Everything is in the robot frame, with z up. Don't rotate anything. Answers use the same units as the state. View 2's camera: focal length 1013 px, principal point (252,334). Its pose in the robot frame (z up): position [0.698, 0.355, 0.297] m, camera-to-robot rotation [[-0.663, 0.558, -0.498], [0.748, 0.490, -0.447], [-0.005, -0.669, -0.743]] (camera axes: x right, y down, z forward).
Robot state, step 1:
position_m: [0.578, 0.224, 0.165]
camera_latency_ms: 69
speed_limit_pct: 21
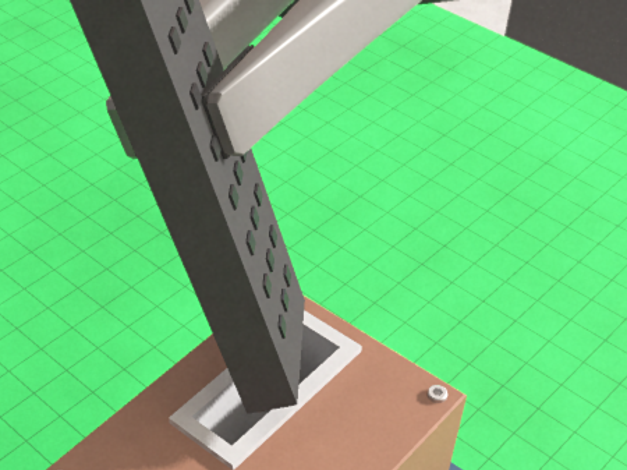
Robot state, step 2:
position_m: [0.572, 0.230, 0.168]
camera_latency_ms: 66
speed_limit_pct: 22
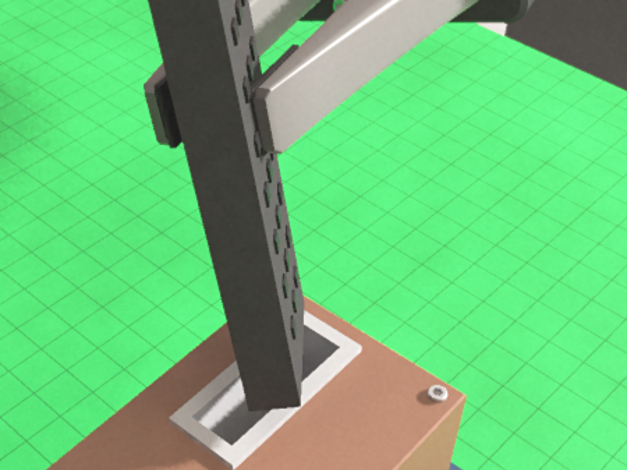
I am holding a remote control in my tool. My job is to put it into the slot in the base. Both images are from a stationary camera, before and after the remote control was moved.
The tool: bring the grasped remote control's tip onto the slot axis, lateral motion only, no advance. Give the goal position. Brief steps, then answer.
Now at [0.572, 0.230, 0.168]
Move by [0.005, 0.000, 0.000]
x: 0.572 + 0.005 = 0.577
y: 0.230 + 0.000 = 0.230
z: 0.168 + 0.000 = 0.168
Answer: [0.577, 0.230, 0.168]
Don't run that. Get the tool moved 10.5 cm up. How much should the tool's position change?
[0.000, 0.000, 0.105]
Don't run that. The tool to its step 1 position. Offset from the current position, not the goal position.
[0.006, -0.006, -0.003]
